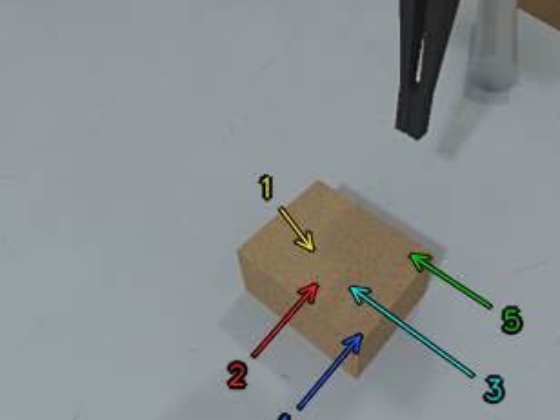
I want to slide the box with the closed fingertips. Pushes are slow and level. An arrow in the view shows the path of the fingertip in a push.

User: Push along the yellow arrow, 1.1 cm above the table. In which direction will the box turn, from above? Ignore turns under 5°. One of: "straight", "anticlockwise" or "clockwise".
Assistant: straight
